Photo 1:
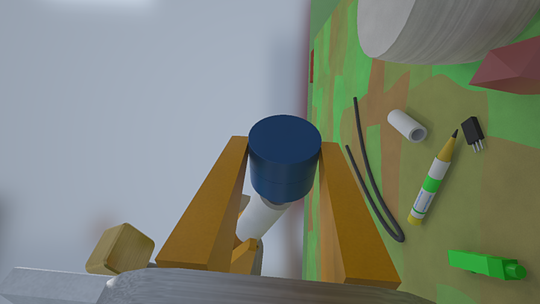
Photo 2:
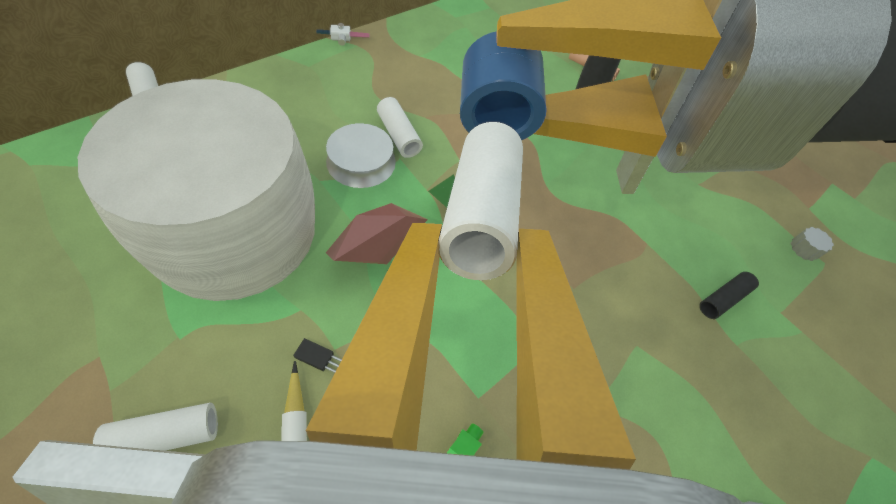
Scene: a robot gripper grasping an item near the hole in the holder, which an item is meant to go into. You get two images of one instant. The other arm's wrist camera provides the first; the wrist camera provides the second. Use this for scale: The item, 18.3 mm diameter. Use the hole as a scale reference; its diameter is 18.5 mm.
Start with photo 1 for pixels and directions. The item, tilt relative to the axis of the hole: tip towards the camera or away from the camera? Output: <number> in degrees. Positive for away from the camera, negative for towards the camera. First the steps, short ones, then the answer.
Tip at (276,193)
30 mm back along its center line: (258,217)
If it were straight, that would be at (274,224)
The difference has a component of 4.2 px away from the camera
At about 1.53 px/mm, that's 4.2 / 1.53 = 2.7 mm
Its back end leans asin(2.7 / 30) = 5° that way, so its tip points towards the camera
So: -5
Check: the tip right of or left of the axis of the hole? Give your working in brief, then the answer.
Tip at (276,193), hole at (282,176)
Gap along the axis ≈ 17.1 mm
Pushed straight in, it lands at (277,171)
Its miss has a component of 4.8 px left
Scale that way ≈ 2.21 px/mm
Offset = 4.8 / 2.21 = 2.2 mm
So: Left
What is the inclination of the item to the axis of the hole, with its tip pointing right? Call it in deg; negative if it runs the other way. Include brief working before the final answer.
Tip at (276,193)
30 mm back along its center line: (258,217)
If it were straight, that would be at (274,224)
The difference has a component of 17.2 px left
At about 1.72 px/mm, that's 17.2 / 1.72 = 10.0 mm
Its back end leans asin(10.0 / 30) = 19° that way, so its tip points right
So: +19
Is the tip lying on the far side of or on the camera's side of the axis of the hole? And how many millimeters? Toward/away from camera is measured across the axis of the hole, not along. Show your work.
Photo 1: tip at (276,193), hole at (282,176)
Photo 2: tip at (493,149), hole at (502,115)
Let g be the gap along the axis, d the offset away from photo 1's camera, and s the offset to the right in photo 1
s ≈ -2.2 mm
In photo 1 it looks 8.6 mm out along the axis: 0.64 g - 0.77 d - 0.01 s = 8.6
In photo 2 it looks -2.9 mm across the axis (right is positive): -1.0 d - 0.09 s = -2.9
Solving: g = 17.1 mm, d = 3.1 mm
So: Far side, 3.1 mm
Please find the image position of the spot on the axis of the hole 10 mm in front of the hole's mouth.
(281,190)
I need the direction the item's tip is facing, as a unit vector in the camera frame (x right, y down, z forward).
[0.34, -0.58, -0.74]
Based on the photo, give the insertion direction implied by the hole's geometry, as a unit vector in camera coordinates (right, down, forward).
[0.01, -0.71, -0.71]
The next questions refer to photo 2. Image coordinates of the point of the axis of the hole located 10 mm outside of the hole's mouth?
(502,138)
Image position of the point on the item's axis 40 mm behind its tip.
(480,229)
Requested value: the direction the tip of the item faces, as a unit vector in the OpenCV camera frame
[0.15, -0.65, 0.74]
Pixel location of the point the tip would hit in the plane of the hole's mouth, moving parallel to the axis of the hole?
(493,110)
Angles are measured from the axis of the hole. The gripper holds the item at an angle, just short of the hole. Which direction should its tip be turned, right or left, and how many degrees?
Left, 4 degrees
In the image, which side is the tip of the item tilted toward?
Right
